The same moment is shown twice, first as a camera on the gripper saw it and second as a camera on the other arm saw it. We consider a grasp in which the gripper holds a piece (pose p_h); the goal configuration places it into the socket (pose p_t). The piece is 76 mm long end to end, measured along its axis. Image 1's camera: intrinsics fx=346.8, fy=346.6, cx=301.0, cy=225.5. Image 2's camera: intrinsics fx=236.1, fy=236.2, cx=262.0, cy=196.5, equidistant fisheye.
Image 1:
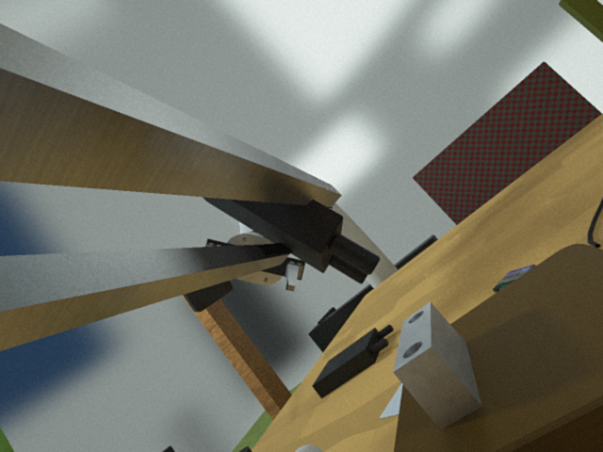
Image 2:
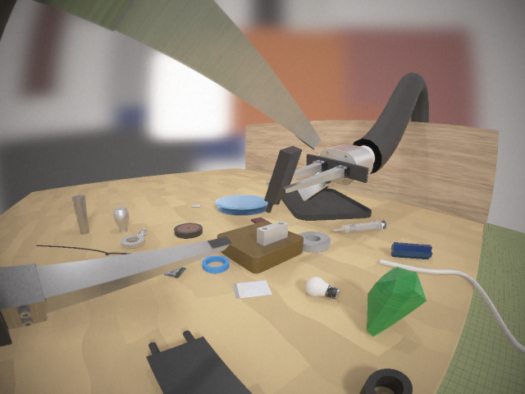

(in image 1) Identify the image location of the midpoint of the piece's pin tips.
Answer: [370, 272]

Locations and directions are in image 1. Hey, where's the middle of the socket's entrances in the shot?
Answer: [414, 331]

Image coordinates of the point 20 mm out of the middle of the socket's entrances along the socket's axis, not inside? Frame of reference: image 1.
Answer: [374, 284]

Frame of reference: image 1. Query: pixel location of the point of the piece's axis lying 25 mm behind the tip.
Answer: [308, 235]

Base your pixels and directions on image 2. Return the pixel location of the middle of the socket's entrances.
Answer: [273, 226]

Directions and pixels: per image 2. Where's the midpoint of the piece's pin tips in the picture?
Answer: [272, 207]

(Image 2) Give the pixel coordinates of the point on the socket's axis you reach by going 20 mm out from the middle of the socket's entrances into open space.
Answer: [273, 210]

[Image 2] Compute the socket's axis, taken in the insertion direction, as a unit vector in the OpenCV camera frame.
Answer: [-0.01, 0.97, 0.24]

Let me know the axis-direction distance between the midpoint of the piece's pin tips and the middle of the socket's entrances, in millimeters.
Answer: 23.6 mm

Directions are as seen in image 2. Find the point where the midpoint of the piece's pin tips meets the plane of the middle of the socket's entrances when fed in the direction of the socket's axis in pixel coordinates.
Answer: [272, 225]

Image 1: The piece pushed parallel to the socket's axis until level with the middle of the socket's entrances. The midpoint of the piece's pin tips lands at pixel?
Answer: [418, 328]

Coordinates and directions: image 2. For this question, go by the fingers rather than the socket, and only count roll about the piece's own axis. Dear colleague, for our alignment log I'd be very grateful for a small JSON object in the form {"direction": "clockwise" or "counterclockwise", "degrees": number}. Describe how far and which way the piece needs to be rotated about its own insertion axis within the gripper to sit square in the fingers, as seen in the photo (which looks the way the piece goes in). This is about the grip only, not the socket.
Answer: {"direction": "clockwise", "degrees": 27.0}

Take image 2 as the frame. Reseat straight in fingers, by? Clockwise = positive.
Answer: +27.0°

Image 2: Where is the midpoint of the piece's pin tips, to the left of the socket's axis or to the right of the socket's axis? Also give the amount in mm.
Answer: Left, 1.3 mm

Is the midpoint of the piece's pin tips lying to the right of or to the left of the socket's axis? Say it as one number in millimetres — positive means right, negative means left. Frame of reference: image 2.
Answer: -1.3

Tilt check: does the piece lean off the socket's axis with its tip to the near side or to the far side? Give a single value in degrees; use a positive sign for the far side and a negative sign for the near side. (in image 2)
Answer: 11.4

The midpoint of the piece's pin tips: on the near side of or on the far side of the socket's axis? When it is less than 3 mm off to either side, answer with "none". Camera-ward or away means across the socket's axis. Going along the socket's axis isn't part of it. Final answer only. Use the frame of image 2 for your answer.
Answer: none

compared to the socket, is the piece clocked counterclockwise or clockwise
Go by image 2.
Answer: counterclockwise

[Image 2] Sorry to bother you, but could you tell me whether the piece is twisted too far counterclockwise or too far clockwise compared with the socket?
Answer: Counterclockwise

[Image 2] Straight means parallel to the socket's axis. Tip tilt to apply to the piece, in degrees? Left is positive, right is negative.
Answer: -15.5°

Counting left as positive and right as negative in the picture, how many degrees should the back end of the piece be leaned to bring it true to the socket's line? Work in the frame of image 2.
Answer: 15.5°
